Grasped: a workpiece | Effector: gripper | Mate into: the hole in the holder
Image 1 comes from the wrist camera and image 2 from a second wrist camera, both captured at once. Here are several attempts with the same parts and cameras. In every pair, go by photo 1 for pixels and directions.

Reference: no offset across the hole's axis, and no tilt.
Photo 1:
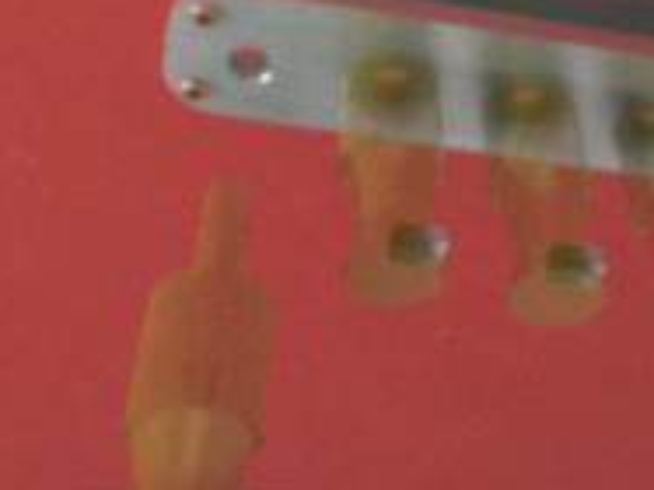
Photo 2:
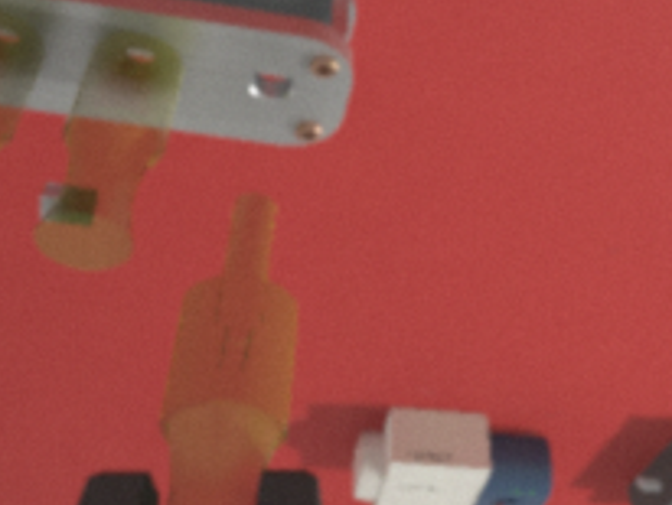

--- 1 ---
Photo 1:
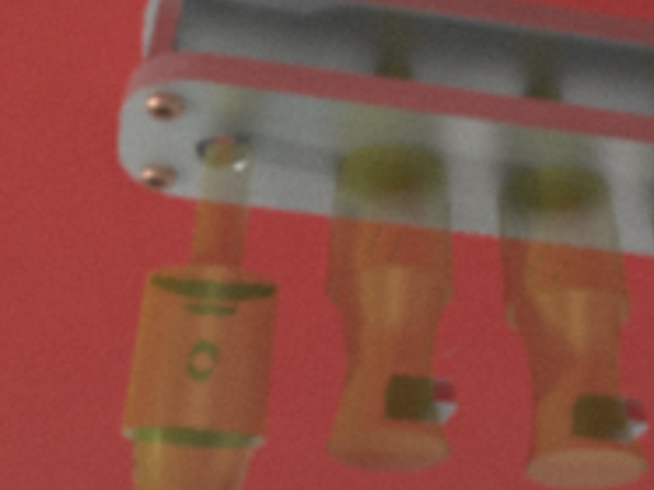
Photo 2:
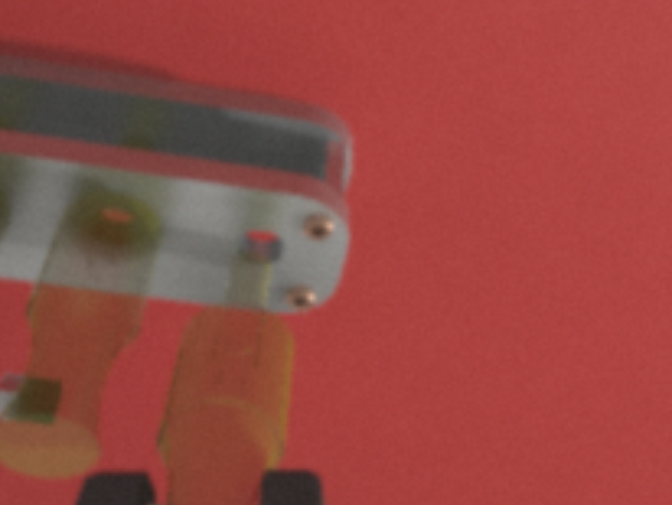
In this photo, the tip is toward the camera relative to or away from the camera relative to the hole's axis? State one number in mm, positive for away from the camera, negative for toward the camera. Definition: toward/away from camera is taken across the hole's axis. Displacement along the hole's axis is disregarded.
-3.0
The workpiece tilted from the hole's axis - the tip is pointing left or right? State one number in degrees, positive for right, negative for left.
-1
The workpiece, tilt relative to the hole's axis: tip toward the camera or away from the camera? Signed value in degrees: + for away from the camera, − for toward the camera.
-11
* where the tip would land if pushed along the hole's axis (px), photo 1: (232, 142)

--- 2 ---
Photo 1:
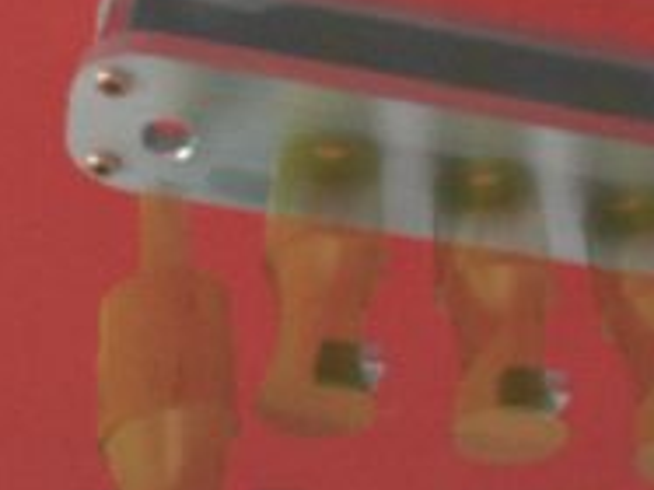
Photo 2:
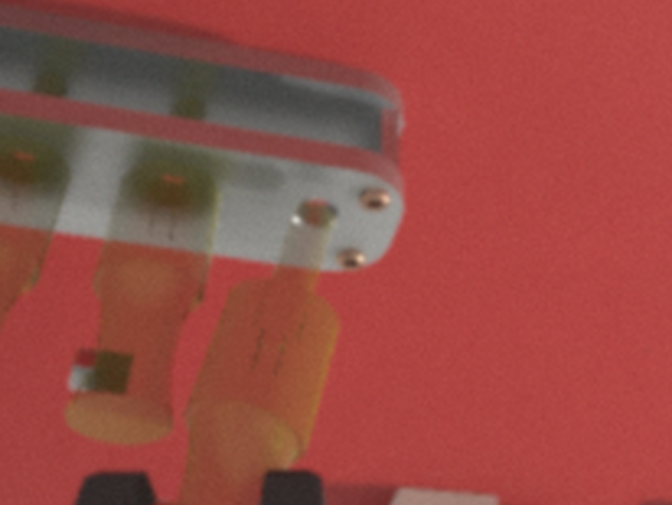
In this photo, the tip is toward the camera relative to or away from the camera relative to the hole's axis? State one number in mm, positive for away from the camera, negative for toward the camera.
6.3
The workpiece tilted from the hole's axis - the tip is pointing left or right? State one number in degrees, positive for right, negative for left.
-11
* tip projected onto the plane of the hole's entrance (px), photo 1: (169, 169)

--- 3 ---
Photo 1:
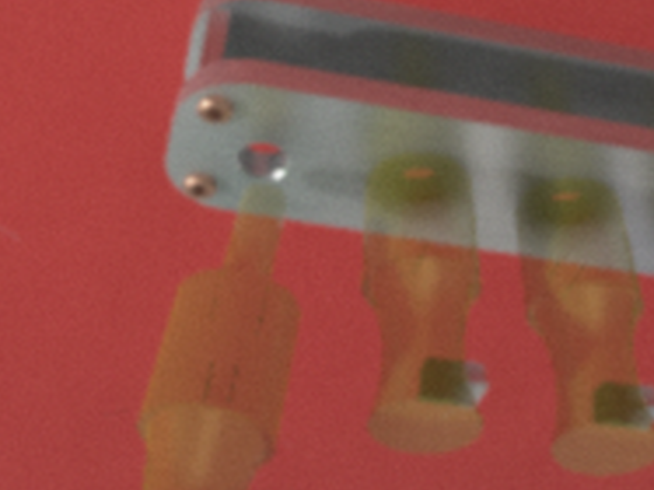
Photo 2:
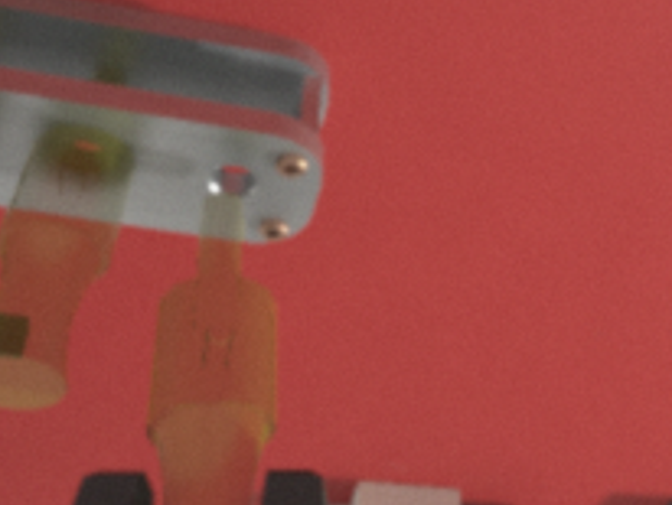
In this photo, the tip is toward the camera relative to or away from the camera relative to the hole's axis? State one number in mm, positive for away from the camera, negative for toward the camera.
1.1
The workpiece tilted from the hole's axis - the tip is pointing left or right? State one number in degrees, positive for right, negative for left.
6
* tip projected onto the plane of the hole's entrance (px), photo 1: (269, 167)
